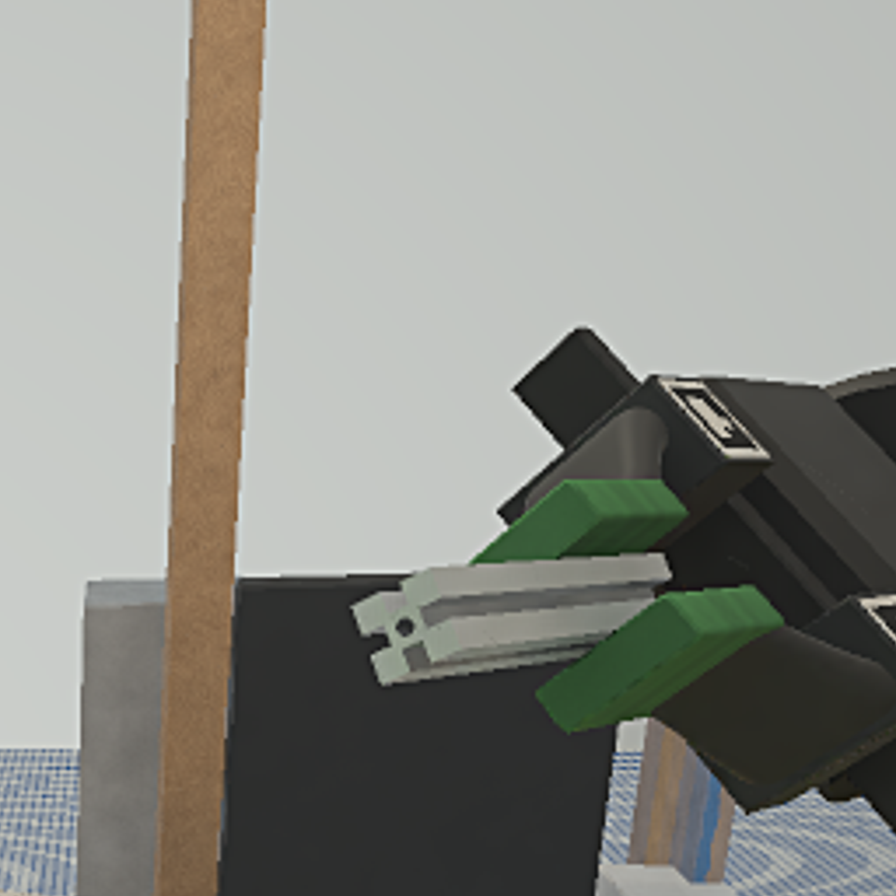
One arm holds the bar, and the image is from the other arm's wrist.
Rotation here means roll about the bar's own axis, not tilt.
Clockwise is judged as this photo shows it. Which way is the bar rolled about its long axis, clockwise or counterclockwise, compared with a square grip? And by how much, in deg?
16° clockwise
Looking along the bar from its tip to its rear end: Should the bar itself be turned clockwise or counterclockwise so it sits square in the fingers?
counterclockwise
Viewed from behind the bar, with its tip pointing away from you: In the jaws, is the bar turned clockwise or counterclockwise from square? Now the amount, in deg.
16° counterclockwise
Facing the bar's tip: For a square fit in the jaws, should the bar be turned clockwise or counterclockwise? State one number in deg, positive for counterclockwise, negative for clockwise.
16
